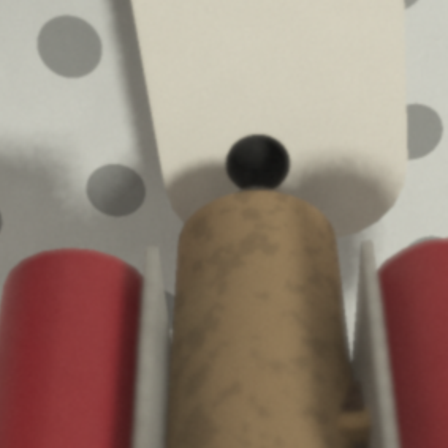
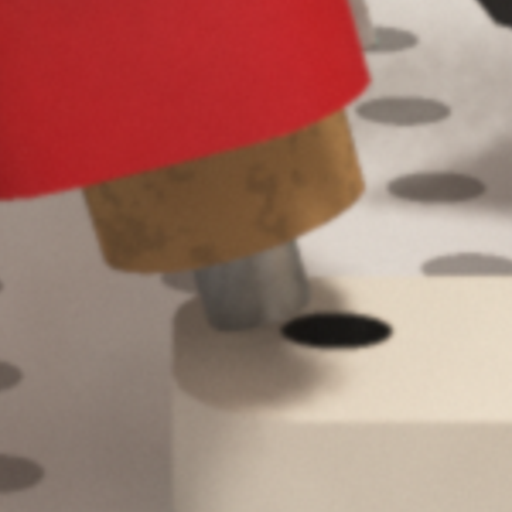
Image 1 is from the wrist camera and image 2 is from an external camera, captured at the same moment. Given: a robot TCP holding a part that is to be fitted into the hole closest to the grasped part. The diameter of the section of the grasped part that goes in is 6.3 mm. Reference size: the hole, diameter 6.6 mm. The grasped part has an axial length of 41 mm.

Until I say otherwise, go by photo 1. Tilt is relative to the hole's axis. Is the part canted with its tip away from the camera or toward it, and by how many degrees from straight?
Tip toward the camera, 16°

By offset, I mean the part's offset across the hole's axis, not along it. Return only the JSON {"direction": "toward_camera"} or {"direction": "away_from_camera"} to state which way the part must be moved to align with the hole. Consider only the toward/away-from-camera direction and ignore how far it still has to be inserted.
{"direction": "toward_camera"}
